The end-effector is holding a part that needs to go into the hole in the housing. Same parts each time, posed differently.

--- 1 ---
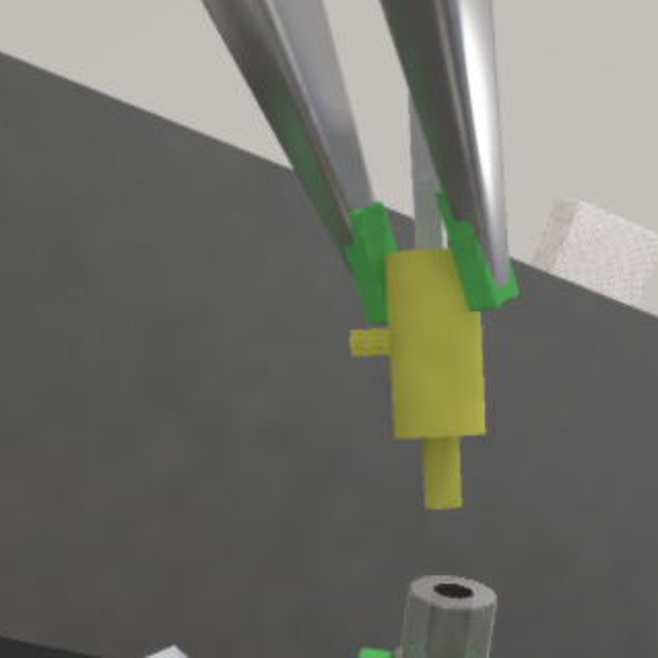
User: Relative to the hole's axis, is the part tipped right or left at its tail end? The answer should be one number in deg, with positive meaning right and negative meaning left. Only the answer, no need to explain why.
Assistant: -10
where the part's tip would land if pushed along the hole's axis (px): (432, 588)
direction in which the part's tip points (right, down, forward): [0.05, 0.99, 0.10]

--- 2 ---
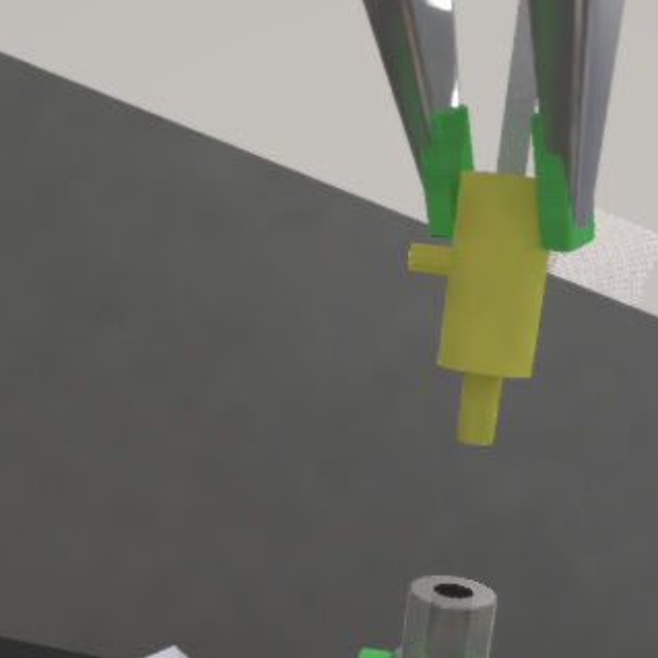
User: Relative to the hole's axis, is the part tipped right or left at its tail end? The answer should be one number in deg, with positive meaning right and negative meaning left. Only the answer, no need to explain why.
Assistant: 0
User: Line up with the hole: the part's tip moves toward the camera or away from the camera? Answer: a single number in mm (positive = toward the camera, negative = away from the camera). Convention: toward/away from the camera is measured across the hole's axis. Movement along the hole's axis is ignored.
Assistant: 0
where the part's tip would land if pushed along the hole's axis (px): (453, 590)
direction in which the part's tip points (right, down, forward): [-0.13, 0.96, 0.26]

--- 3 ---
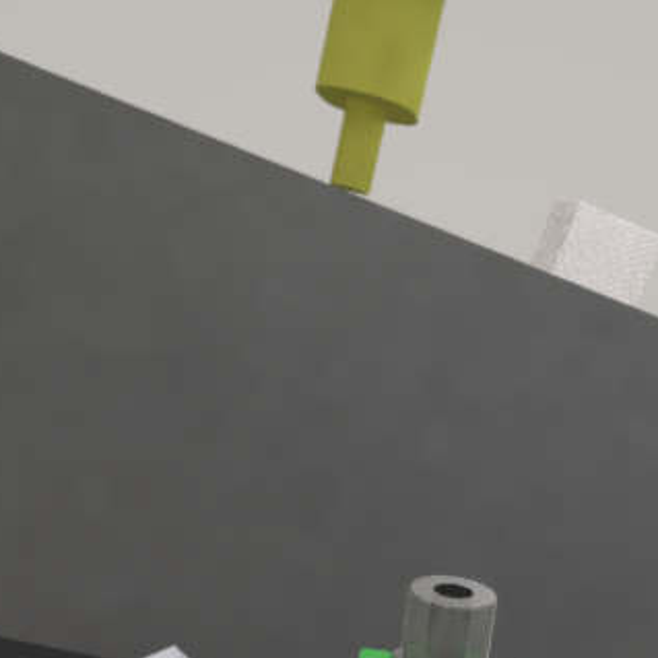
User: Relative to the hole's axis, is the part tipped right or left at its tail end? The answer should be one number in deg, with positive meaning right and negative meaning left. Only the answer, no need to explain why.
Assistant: 7
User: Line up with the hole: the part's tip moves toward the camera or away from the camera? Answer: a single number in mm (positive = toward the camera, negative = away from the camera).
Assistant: -4
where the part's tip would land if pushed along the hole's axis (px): (311, 582)
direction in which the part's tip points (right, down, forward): [-0.24, 0.96, 0.17]

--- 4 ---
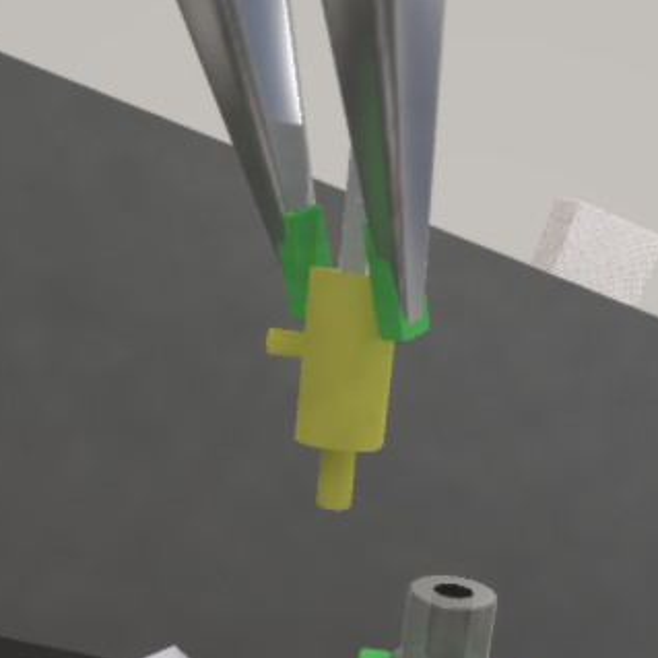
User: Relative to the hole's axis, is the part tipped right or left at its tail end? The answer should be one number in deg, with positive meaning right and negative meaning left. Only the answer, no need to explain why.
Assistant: 0
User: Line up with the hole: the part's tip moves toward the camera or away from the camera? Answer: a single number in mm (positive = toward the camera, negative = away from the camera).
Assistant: 13
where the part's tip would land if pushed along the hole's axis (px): (328, 553)
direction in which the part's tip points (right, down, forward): [-0.13, 0.96, 0.26]

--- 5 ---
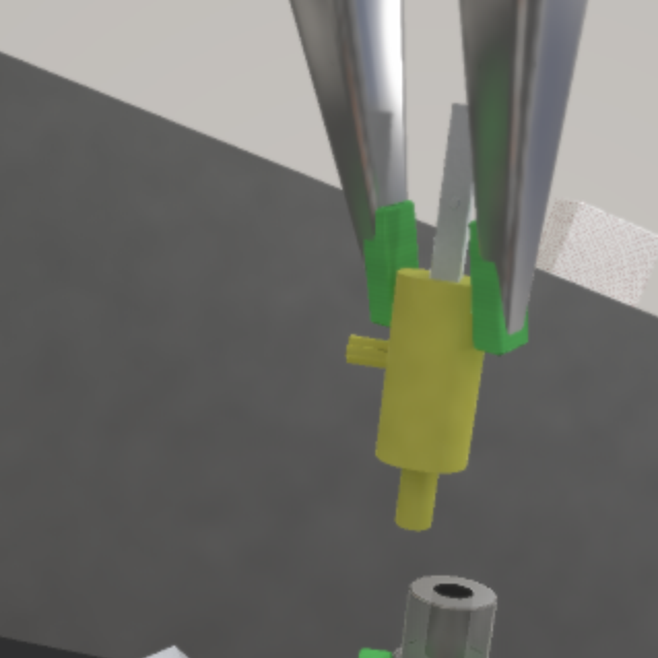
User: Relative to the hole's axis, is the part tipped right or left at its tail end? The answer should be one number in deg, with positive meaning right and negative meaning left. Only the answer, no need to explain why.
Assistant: 1
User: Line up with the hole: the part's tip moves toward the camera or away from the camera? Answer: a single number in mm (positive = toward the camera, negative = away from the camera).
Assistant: 0
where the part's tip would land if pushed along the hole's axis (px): (405, 584)
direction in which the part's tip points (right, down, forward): [-0.14, 0.94, 0.32]

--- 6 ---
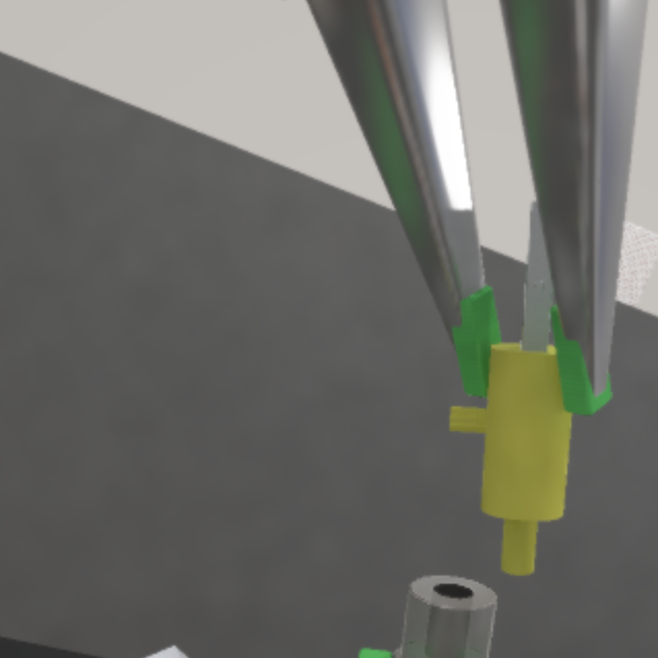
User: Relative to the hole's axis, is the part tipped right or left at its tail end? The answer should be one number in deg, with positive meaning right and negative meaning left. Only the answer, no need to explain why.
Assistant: -4
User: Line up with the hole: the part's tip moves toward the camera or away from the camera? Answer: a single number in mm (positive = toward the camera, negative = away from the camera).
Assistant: 16
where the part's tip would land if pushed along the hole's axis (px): (516, 571)
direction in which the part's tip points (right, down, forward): [-0.05, 0.97, 0.26]

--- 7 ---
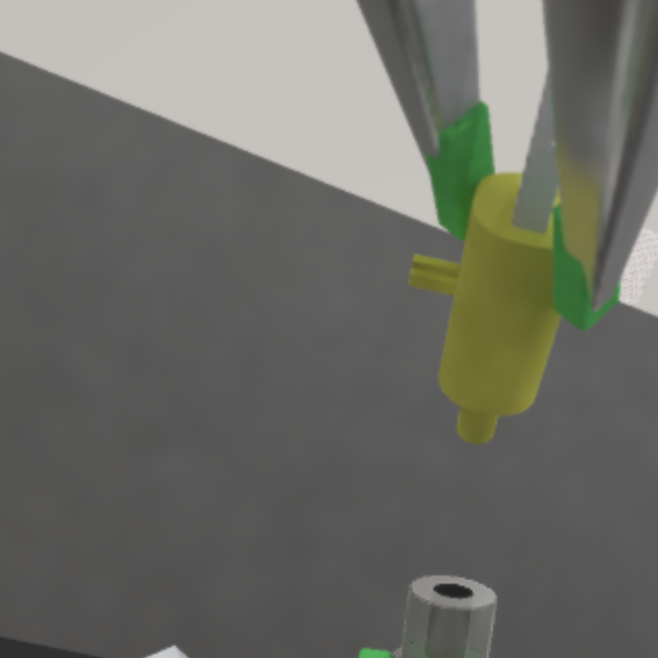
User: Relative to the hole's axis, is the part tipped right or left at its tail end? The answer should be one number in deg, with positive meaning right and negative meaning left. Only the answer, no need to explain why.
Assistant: 5
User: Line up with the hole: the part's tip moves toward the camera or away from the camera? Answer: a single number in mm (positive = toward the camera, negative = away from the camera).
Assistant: -3
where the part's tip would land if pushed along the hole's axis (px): (451, 595)
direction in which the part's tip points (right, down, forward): [-0.15, 0.63, 0.76]

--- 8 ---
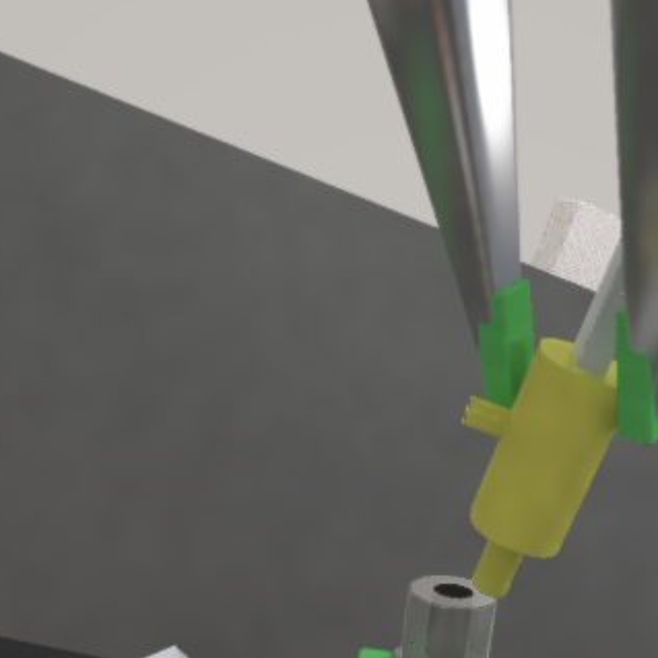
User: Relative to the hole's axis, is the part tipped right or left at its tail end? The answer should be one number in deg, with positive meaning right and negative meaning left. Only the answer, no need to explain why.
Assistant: 13
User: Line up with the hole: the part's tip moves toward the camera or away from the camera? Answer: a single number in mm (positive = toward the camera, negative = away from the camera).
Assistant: -5
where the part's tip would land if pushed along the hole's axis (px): (485, 605)
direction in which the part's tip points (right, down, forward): [-0.33, 0.84, 0.42]
